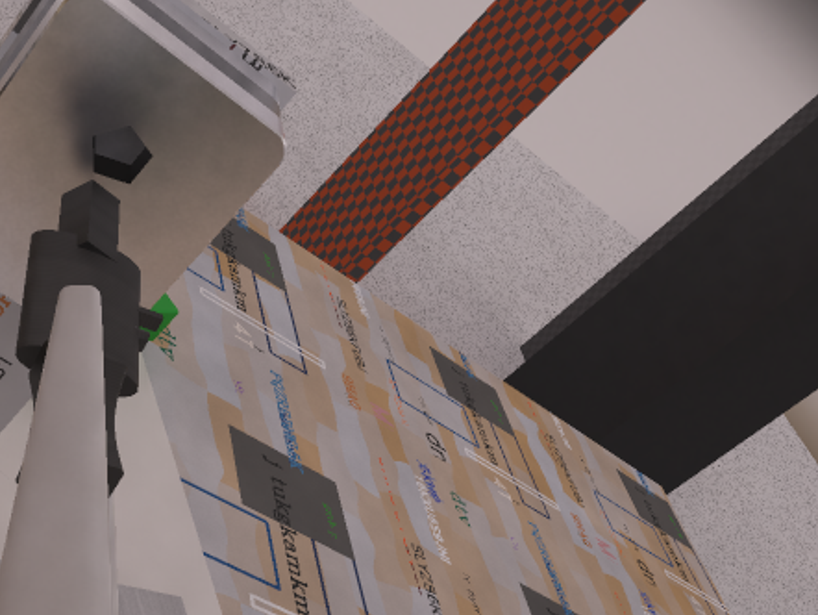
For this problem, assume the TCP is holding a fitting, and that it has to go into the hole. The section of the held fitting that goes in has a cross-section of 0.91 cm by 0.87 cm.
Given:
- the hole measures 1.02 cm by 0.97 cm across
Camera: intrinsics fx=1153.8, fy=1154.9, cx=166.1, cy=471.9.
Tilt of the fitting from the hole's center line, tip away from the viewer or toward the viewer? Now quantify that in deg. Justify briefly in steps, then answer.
If it were straight, the fitting would be seen about 28° from end-on
It's seen about 34° from end-on
Its rear end leans 34 - 28 = 6° away from the viewer, so its tip points toward the viewer
Final answer: toward, 6°
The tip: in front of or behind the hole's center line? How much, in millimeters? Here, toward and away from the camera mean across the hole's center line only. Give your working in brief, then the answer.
Tip at (90, 204), hole at (119, 155)
Gap along the axis ≈ 8.7 mm
Pushed straight in, it lands at (93, 178)
Its miss has a component of 25.6 px away from the viewer
Scale that way ≈ 5.7 px/mm
Offset = 25.6 / 5.7 = 4.5 mm
Final answer: behind, 4.5 mm
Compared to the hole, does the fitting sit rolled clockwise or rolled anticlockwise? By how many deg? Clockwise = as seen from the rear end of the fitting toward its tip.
anticlockwise, 13°
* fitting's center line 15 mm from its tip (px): (86, 261)
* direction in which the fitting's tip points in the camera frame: [0.00, -0.73, 0.69]
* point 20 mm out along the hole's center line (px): (116, 216)
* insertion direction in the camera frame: [0.00, -0.66, 0.75]
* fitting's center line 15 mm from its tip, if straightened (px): (85, 253)
